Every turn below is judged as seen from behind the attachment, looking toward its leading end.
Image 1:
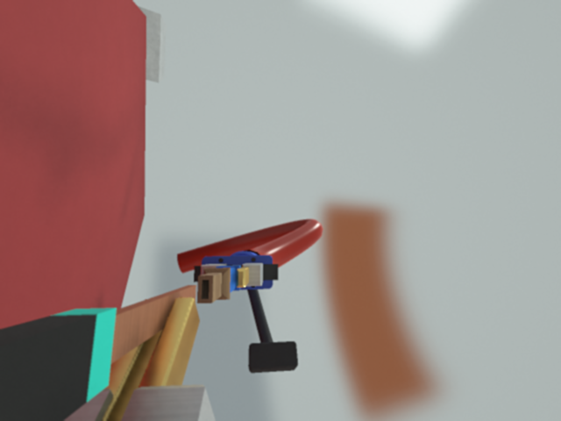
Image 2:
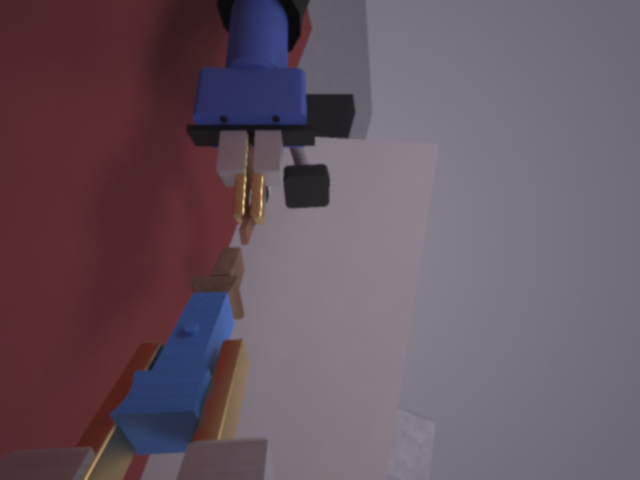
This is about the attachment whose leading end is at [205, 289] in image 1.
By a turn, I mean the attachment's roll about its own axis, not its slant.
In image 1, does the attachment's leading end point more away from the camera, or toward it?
toward
